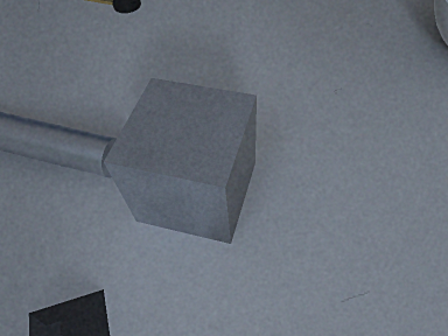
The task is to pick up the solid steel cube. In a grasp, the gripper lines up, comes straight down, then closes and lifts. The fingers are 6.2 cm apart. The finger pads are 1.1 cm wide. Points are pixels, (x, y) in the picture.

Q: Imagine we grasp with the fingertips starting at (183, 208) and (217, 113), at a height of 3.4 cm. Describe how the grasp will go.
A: It's held firmly, and lifts cleanly.
